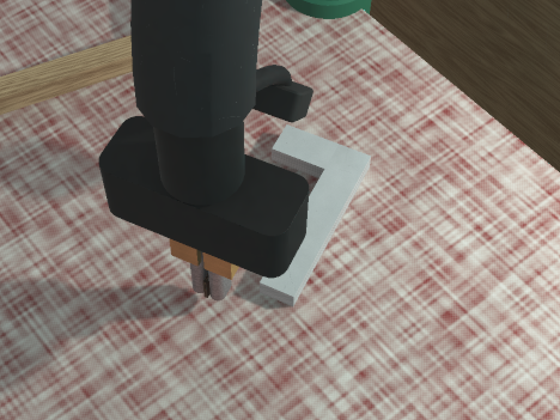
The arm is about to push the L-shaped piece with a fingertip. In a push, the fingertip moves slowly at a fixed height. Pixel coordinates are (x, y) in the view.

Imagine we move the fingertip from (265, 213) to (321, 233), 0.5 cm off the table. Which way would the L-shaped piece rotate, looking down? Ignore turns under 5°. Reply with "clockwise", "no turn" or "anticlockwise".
anticlockwise
